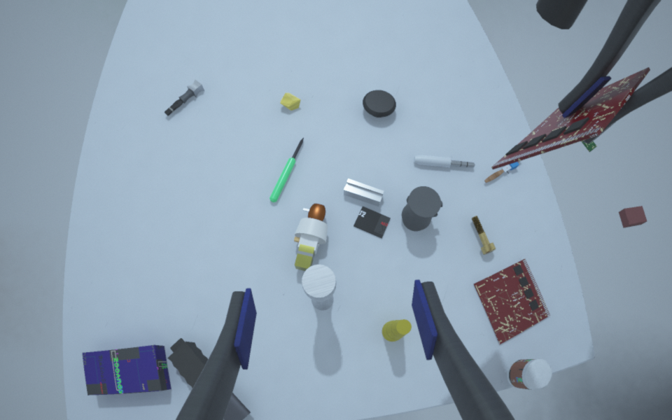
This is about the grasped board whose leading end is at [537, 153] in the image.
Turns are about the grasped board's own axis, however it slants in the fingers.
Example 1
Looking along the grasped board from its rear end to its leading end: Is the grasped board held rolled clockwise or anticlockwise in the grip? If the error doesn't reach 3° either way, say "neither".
anticlockwise
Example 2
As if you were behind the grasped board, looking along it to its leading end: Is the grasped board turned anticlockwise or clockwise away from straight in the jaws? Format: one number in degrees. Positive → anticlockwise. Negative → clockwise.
18
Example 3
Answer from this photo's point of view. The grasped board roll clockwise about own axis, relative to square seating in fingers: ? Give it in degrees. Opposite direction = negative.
18
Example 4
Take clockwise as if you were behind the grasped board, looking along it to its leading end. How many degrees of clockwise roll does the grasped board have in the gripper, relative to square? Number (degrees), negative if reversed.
-18
